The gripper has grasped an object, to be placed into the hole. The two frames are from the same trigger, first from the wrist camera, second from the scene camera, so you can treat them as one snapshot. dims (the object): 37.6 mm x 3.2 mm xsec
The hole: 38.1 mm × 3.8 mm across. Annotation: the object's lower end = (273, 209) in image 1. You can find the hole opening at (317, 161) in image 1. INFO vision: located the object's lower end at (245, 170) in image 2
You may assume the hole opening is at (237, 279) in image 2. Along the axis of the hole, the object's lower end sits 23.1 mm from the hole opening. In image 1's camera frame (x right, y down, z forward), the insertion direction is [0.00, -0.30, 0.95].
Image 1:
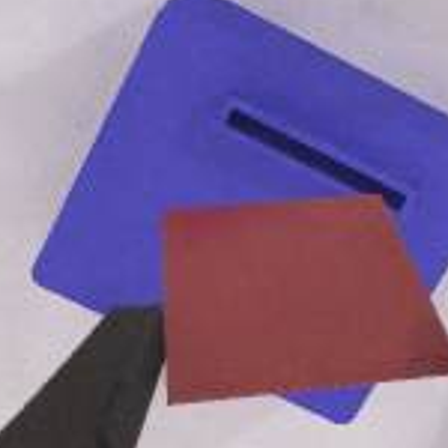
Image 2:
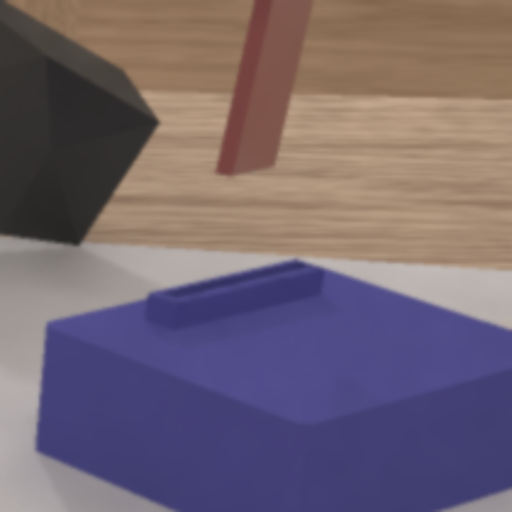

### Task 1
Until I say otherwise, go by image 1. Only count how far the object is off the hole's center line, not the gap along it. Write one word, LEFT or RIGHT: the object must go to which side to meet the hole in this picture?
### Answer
RIGHT
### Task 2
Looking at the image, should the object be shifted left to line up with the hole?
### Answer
No
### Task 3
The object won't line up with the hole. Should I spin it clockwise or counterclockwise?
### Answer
Spin it 28.4° clockwise.
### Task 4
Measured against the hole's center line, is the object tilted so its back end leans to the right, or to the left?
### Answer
right
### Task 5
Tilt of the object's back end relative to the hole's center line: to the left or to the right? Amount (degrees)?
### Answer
right, 11.0°
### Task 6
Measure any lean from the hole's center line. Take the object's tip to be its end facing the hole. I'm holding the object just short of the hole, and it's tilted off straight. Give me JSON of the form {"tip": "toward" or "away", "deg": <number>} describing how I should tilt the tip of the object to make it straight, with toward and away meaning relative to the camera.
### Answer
{"tip": "away", "deg": 2.5}
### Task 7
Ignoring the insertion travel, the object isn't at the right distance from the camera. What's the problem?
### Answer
It's too far from the camera.
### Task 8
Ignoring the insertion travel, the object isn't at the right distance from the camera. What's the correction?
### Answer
Bring it closer to the camera.
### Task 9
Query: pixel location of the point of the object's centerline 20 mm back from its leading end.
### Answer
(287, 267)
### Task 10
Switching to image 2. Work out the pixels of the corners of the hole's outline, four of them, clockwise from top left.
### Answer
(161, 292), (296, 261), (311, 266), (176, 298)
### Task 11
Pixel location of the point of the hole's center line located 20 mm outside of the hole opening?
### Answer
(250, 177)
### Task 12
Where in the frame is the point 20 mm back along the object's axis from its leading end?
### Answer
(270, 62)
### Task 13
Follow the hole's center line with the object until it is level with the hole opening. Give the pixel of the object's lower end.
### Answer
(231, 289)
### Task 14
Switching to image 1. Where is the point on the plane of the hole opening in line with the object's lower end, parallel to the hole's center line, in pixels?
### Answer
(282, 163)
